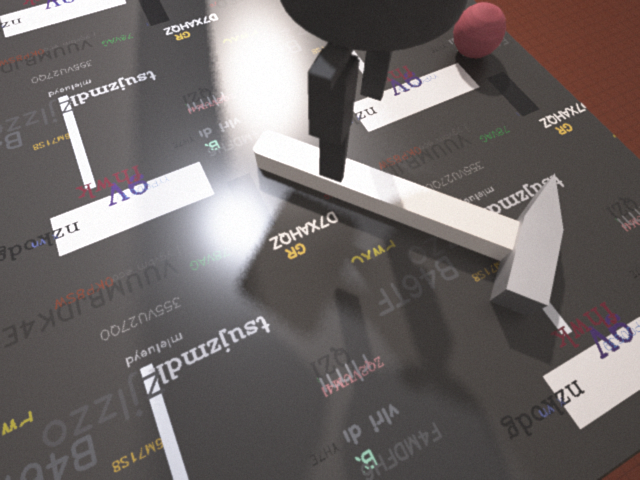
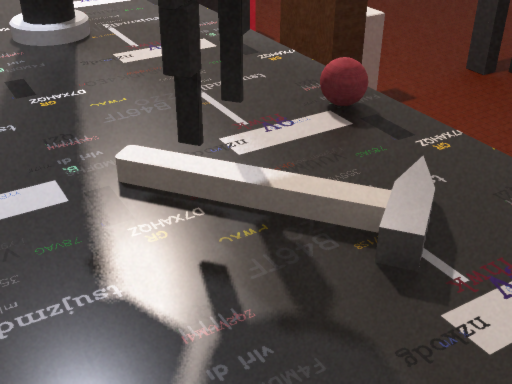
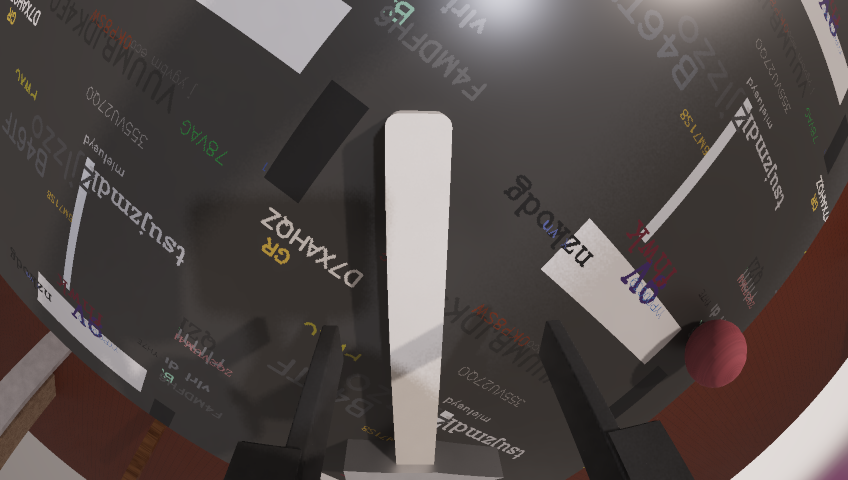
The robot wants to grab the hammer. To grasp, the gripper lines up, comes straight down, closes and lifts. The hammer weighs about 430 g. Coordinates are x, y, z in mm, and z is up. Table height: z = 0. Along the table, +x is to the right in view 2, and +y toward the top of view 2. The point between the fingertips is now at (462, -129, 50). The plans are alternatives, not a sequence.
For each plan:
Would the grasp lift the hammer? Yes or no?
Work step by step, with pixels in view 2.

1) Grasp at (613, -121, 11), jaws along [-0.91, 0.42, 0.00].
Open fingertips: (380, 157) and (474, 176)
Their height above the table: 11 mm
Way in: clear.
Between the pads: nothing. They close 4 mm to the side of it.
Answer: No

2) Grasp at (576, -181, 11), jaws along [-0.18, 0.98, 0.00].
Open fingertips: (372, 185) and (410, 242)
Their height above the table: 11 mm
Way in: a finger hits the hammer at (405, 228).
Answer: No
